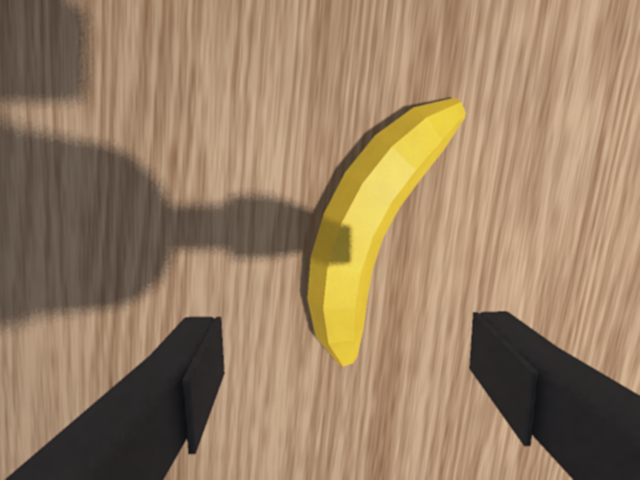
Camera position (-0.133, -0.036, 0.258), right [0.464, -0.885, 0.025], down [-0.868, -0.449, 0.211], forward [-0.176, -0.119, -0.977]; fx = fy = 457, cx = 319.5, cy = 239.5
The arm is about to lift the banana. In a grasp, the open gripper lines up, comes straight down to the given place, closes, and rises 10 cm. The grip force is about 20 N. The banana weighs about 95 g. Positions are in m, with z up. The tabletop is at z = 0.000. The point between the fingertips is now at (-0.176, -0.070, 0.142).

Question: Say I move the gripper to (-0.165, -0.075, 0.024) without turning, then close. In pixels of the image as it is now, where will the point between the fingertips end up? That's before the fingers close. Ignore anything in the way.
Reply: (346, 232)

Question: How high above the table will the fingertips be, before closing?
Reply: 0.024 m

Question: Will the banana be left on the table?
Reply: Yes
